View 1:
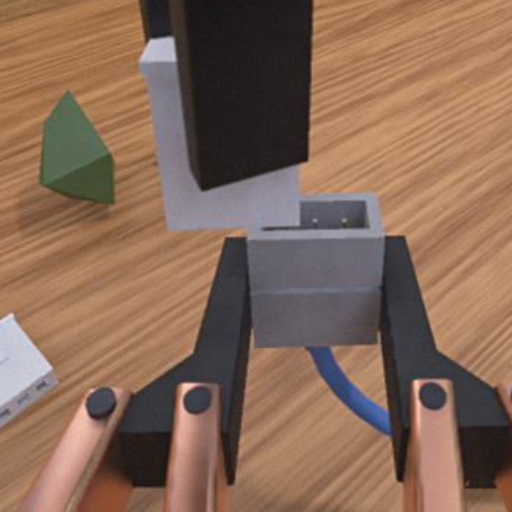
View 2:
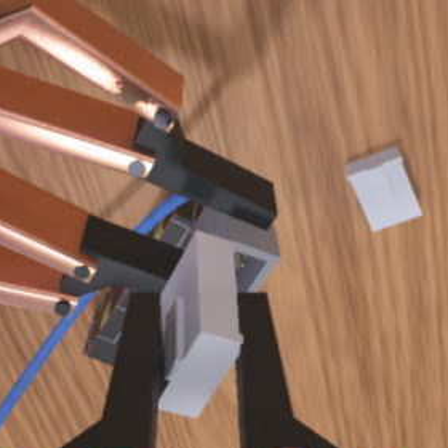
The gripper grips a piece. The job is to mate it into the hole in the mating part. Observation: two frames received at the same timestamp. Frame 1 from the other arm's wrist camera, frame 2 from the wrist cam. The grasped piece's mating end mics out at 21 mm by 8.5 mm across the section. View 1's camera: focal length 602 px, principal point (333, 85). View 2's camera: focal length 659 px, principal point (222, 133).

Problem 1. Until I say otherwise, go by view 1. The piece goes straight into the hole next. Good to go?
No. Shift the piece 14.4 mm to the right and 16.6 mm further from the camera. Then slide it straight in.

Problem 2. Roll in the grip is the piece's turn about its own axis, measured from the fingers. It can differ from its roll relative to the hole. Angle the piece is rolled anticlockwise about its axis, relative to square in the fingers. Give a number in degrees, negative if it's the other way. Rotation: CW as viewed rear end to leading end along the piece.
-23
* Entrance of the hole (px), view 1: (315, 215)
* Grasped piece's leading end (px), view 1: (236, 212)
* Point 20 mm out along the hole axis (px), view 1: (315, 131)
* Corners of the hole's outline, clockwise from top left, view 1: (263, 202), (365, 200), (370, 228), (260, 231)
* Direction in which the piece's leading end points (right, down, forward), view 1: [-0.01, 0.89, 0.45]
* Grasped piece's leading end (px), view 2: (195, 268)
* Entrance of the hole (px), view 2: (232, 285)
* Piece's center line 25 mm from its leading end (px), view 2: (197, 356)
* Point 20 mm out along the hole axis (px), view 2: (238, 344)
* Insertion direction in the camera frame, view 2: [-0.05, -0.51, 0.86]
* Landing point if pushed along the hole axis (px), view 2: (193, 227)
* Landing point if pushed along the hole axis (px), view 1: (241, 279)
